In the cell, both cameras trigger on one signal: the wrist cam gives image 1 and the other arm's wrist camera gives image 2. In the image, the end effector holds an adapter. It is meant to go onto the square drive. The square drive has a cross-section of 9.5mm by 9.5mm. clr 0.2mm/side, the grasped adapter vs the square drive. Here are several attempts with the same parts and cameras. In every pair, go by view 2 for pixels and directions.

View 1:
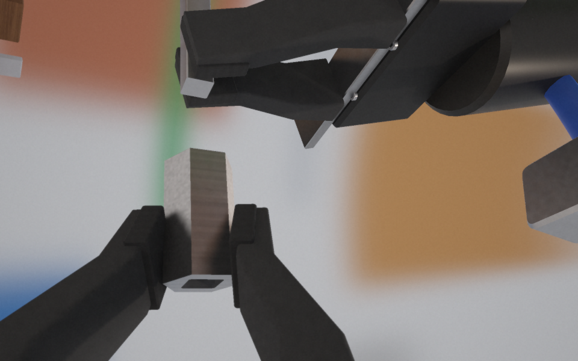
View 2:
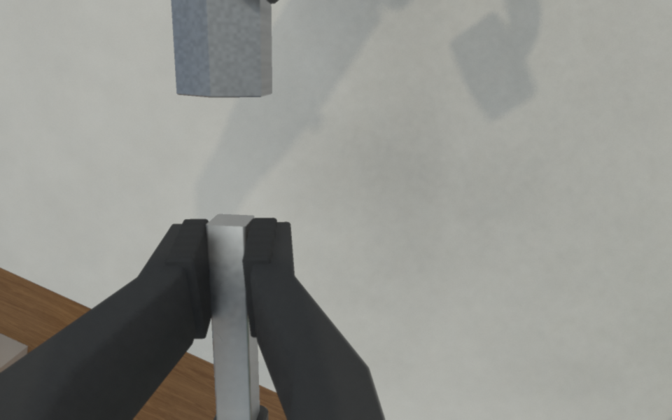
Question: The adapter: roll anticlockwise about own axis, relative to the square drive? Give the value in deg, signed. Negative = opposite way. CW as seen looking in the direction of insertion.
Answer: 0.0

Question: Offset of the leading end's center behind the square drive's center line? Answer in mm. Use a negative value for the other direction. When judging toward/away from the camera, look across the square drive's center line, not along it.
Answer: -0.2

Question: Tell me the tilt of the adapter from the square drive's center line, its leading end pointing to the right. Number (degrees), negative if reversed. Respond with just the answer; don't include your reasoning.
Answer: -0.3

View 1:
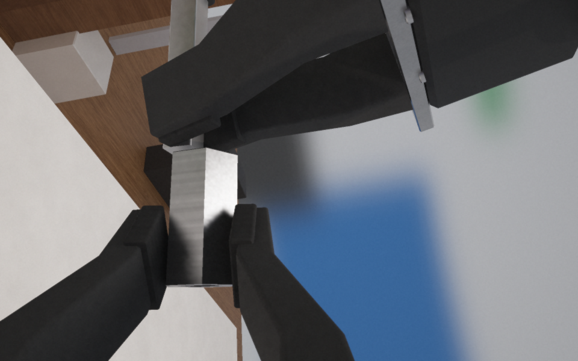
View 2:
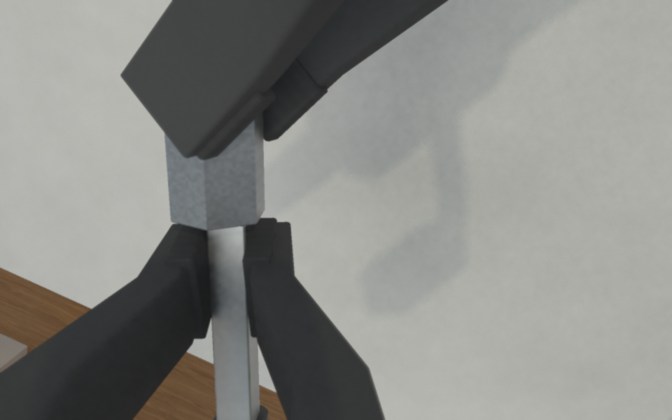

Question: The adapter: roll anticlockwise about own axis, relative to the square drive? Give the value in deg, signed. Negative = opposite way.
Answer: +3.8

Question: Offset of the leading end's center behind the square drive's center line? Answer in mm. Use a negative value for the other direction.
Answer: -6.7

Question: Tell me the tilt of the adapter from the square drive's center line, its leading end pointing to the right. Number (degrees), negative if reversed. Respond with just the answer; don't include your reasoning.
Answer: 0.0
